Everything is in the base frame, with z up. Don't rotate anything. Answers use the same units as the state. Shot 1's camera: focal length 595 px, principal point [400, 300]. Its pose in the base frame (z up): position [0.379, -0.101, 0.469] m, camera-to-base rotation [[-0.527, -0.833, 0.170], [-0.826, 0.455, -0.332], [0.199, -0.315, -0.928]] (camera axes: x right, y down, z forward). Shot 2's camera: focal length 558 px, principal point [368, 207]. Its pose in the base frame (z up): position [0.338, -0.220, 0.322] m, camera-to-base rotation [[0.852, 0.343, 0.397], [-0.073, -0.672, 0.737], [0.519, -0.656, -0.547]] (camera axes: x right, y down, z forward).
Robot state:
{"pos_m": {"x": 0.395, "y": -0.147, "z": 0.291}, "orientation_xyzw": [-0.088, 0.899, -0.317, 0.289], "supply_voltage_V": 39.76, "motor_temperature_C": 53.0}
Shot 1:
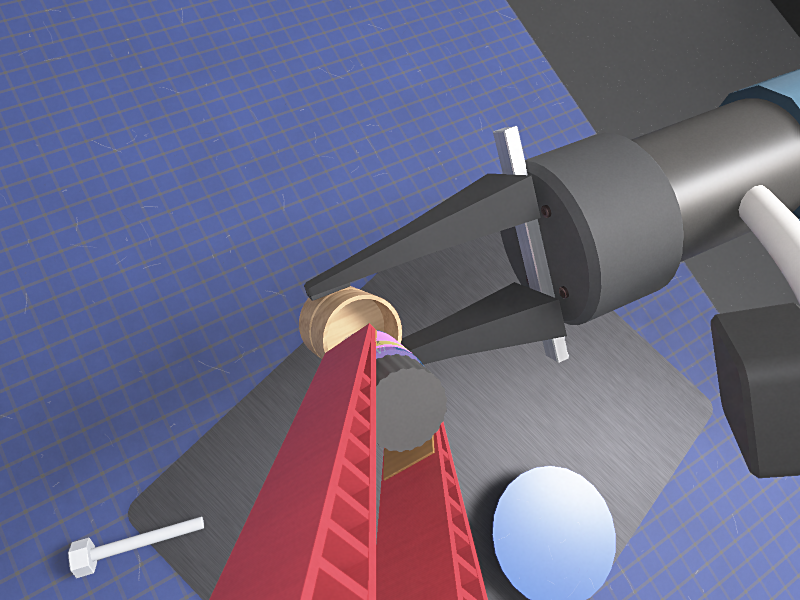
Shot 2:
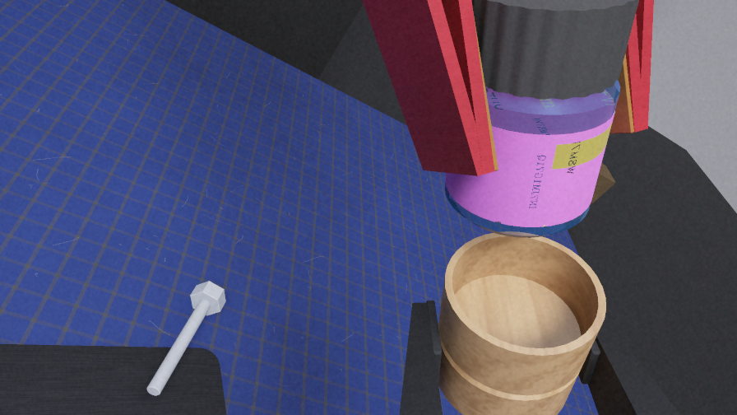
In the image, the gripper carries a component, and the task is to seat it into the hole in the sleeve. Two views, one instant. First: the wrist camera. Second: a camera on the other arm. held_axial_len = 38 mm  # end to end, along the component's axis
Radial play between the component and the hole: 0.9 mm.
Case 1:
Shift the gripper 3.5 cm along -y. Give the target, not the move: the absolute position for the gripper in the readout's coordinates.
{"x": 0.395, "y": -0.182, "z": 0.291}
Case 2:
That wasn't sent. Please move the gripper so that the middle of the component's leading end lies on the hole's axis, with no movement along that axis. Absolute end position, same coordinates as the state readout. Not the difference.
{"x": 0.397, "y": -0.155, "z": 0.292}
